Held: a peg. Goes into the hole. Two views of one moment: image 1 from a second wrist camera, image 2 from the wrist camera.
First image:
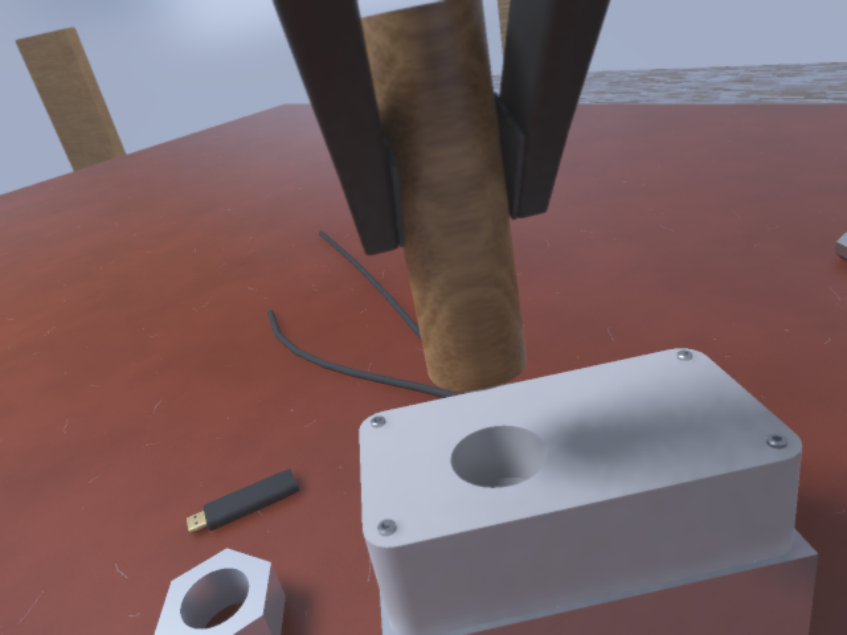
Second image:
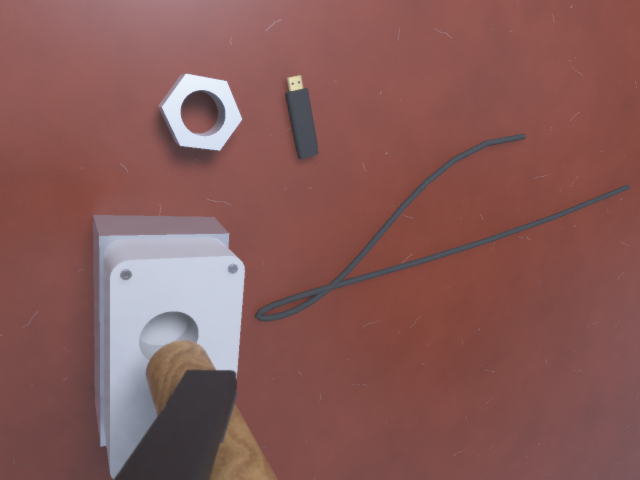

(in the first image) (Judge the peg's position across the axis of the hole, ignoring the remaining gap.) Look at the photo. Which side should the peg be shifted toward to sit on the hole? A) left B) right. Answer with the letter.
B
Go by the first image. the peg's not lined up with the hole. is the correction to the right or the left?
to the right
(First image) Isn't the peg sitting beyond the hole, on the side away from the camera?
No
